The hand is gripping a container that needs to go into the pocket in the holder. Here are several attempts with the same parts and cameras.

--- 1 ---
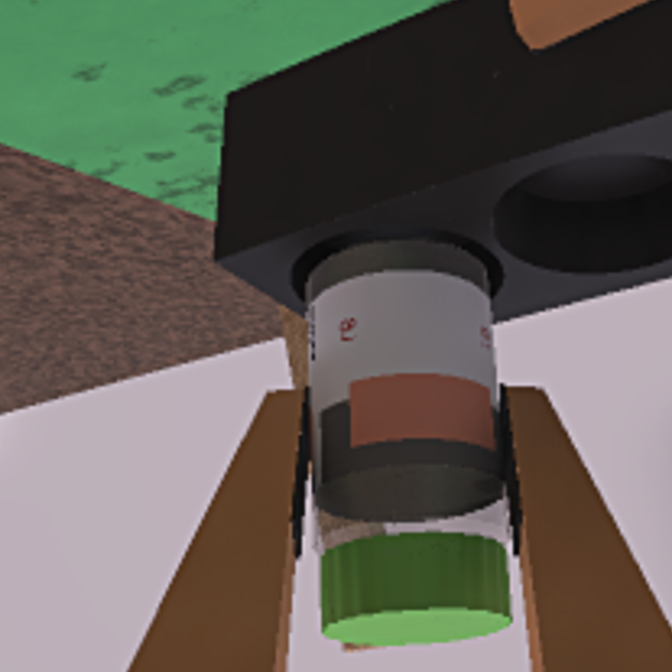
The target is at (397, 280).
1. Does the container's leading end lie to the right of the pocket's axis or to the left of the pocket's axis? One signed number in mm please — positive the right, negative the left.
0.0
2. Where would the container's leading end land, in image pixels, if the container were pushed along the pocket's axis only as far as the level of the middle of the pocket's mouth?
(396, 271)
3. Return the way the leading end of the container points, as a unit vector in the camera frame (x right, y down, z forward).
[-0.05, -0.93, 0.37]
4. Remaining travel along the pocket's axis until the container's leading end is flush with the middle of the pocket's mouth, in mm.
0.7 mm

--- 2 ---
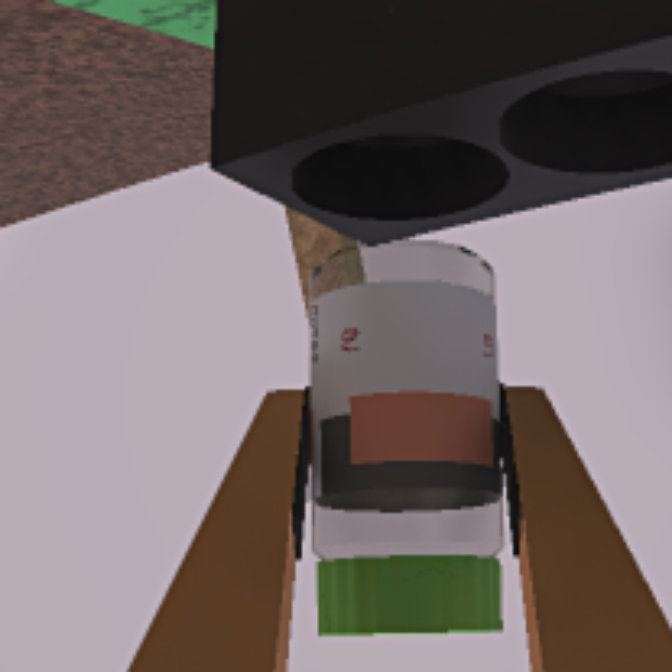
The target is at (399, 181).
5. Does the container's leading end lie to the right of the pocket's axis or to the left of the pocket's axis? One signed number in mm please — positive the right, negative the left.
+0.1
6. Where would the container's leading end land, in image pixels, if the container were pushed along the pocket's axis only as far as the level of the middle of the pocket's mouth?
(399, 187)
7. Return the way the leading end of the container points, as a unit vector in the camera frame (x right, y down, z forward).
[-0.02, -0.98, 0.21]
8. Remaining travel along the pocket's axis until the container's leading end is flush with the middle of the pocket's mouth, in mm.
15.2 mm

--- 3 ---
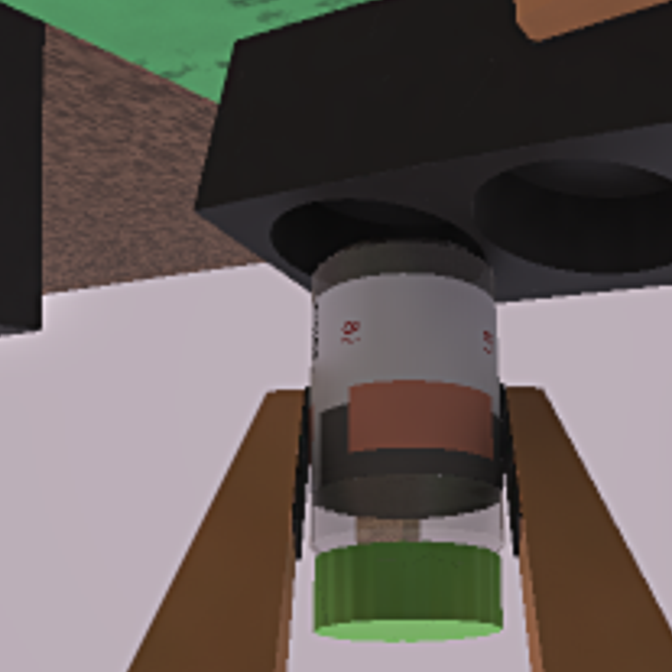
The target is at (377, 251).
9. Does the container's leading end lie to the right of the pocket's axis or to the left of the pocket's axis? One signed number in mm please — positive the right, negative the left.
+5.2
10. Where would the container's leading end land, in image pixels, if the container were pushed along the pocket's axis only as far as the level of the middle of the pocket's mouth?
(405, 256)
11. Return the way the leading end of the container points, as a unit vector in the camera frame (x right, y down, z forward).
[-0.01, -0.95, 0.31]
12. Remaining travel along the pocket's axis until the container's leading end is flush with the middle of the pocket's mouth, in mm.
3.1 mm

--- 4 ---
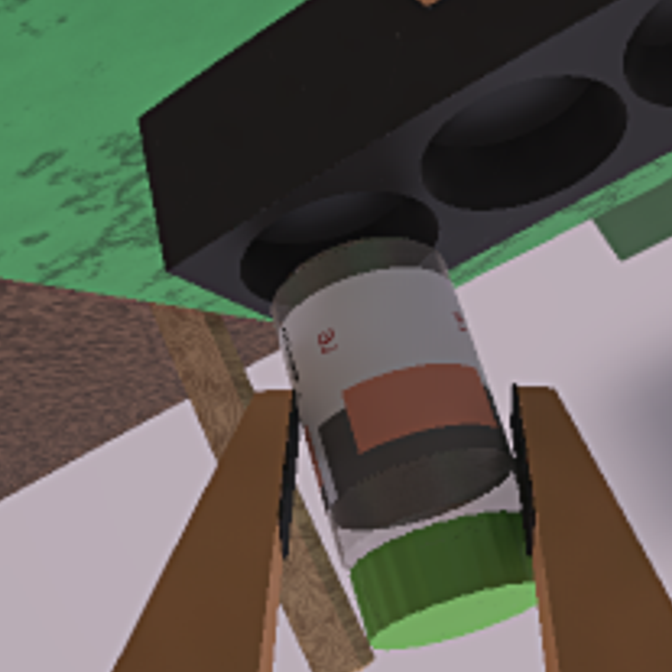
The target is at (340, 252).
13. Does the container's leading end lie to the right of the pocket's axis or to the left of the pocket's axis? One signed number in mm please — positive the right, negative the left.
+1.3
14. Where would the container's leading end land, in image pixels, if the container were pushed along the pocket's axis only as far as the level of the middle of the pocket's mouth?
(341, 229)
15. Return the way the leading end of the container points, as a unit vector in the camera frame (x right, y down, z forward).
[-0.28, -0.88, 0.38]
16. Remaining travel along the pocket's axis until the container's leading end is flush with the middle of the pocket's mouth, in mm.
11.6 mm

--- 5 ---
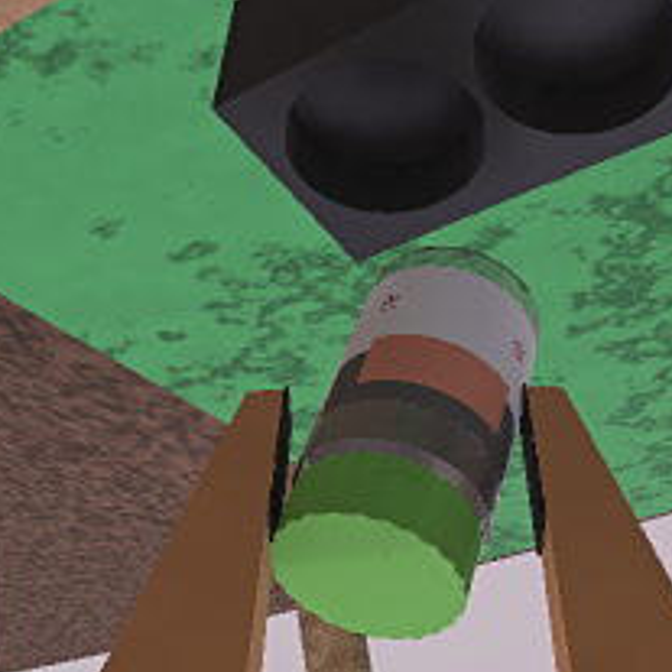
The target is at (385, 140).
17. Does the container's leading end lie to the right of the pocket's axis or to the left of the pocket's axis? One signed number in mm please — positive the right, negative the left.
+13.4
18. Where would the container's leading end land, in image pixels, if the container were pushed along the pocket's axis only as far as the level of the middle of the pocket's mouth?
(454, 207)
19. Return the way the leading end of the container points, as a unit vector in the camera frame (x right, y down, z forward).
[0.24, -0.69, 0.69]
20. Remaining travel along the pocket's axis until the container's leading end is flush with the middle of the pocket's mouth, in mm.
27.6 mm

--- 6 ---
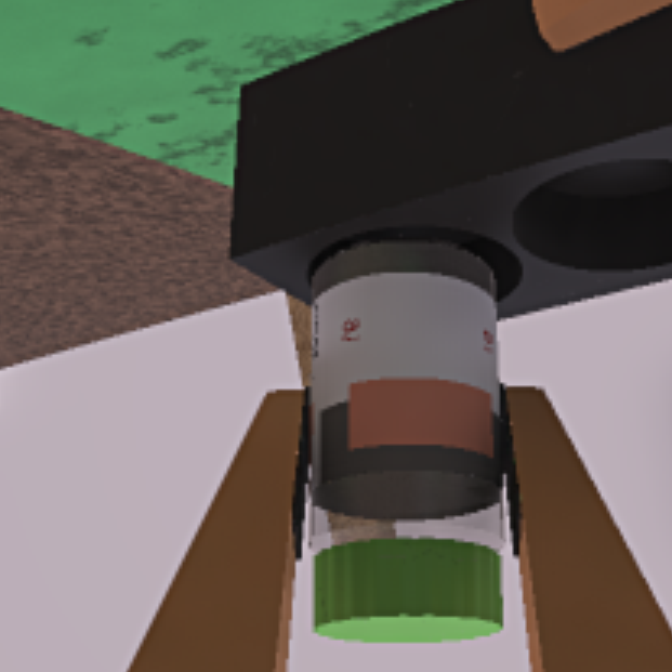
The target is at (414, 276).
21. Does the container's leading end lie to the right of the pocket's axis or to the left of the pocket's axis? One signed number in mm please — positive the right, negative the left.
-2.0
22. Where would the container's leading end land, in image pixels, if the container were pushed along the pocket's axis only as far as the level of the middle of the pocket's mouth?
(403, 271)
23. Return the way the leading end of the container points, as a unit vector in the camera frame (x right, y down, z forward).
[-0.01, -0.94, 0.34]
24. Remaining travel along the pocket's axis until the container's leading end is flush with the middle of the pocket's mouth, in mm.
0.4 mm

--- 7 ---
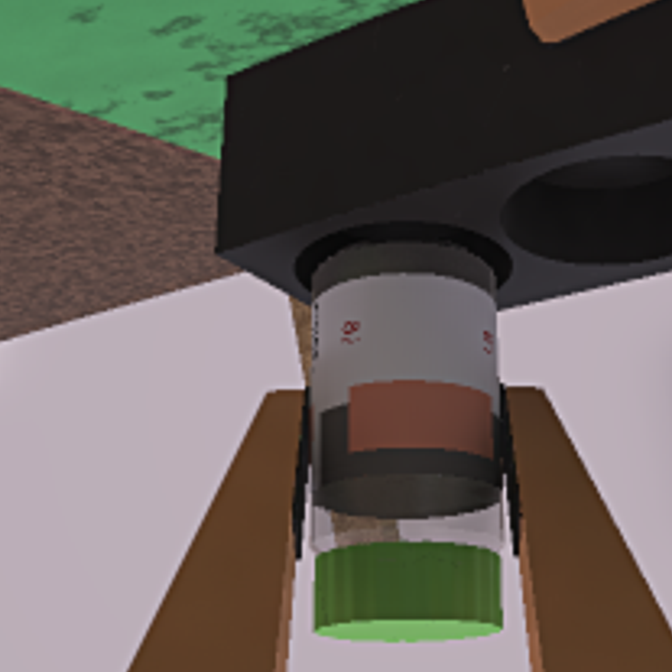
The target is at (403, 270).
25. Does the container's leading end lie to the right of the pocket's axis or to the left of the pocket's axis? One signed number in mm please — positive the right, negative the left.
0.0
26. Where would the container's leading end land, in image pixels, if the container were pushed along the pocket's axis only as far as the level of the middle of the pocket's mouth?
(403, 270)
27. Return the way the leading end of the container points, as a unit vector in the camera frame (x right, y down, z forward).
[-0.01, -0.95, 0.31]
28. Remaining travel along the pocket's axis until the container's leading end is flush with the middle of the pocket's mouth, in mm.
0.1 mm

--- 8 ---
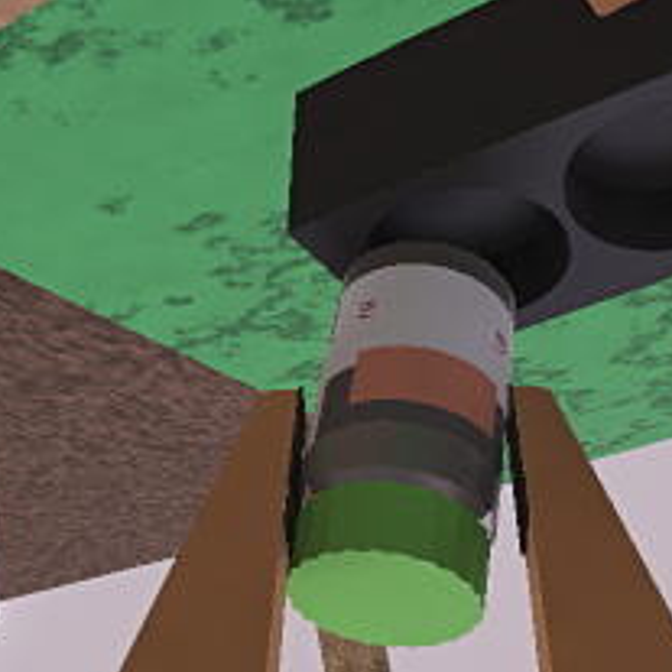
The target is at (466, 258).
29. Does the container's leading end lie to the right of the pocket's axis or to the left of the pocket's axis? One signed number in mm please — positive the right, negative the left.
-7.4
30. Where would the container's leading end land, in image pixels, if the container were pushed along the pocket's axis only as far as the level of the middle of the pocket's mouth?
(427, 270)
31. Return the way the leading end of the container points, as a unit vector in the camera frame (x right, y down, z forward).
[0.12, -0.78, 0.61]
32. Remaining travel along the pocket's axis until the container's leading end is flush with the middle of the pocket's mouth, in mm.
6.2 mm
